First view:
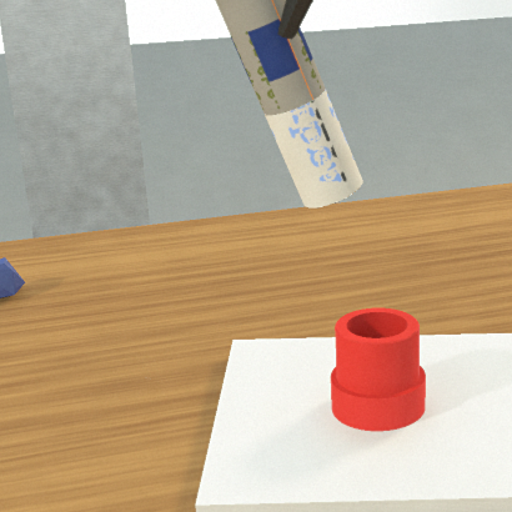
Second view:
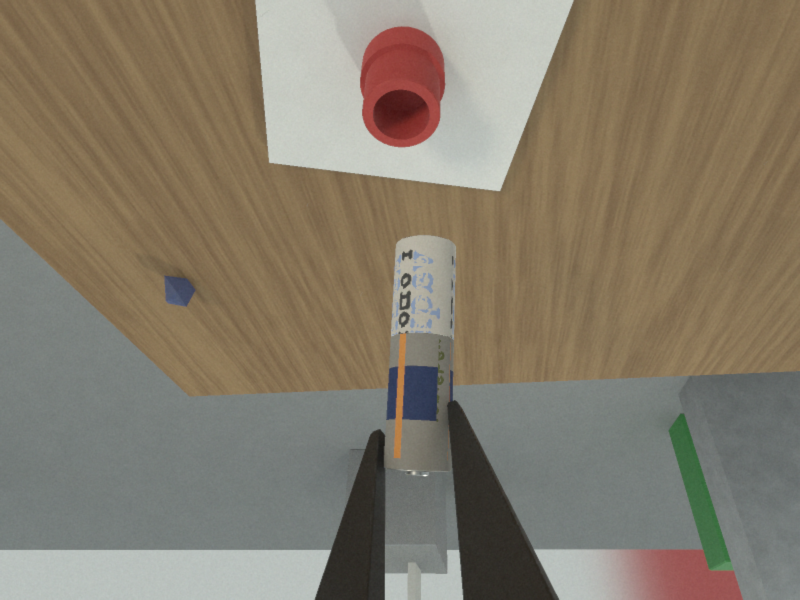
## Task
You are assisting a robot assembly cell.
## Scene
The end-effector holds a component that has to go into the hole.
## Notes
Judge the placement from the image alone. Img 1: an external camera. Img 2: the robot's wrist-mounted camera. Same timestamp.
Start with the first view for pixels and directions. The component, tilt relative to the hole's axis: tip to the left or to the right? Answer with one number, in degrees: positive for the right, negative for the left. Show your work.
Tip at (333, 193)
50 mm back along its center line: (264, 29)
If it were straight, that would be at (327, 15)
The difference has a component of 63.6 px to the left
At about 3.73 px/mm, that's 63.6 / 3.73 = 17.1 mm
Its rear end leans asin(17.1 / 50) = 20° that way, so its tip points to the right
Answer: 20

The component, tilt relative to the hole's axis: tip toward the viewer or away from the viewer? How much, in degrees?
Away, 1°

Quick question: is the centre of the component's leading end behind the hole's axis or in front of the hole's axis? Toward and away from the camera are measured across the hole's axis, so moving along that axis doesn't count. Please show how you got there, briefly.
The first view: tip at (333, 193), hole at (377, 324)
The second view: tip at (425, 246), hole at (401, 115)
Let g be the gap along the axis, d the offset away from the first view's camera, and s the offset to the right in the first view
s ≈ -12.0 mm
In the first view it looks 37.9 mm out along the axis: 0.9 g + 0.43 d + 0.01 s = 37.9
In the second view it looks 9.1 mm across the axis (right is positive): -1.0 d + 0.1 s = 9.1
Solving: g = 47.2 mm, d = -10.3 mm
Answer: In front
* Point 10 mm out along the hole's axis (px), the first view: (376, 295)
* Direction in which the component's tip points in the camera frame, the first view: [0.36, 0.84, 0.40]
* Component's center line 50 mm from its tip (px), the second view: (419, 413)
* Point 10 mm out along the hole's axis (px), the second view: (400, 134)
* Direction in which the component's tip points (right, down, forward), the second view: [0.05, -0.96, 0.28]
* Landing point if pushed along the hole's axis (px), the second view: (425, 148)
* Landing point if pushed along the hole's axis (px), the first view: (338, 340)

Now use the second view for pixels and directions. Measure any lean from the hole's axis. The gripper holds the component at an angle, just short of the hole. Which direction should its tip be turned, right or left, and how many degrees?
Left, 2 degrees

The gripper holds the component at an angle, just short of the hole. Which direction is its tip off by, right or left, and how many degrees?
Right, 2 degrees
